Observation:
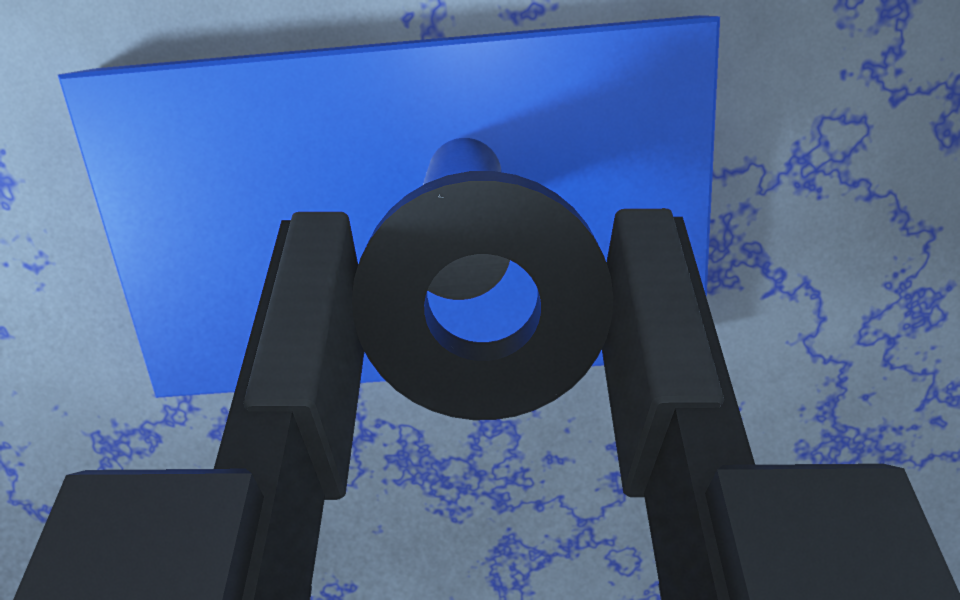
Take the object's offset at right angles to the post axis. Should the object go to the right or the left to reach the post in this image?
The left
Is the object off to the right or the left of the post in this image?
The right
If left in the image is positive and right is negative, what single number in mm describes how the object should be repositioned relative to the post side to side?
+3.6 mm
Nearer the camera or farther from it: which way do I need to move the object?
Nearer the camera.
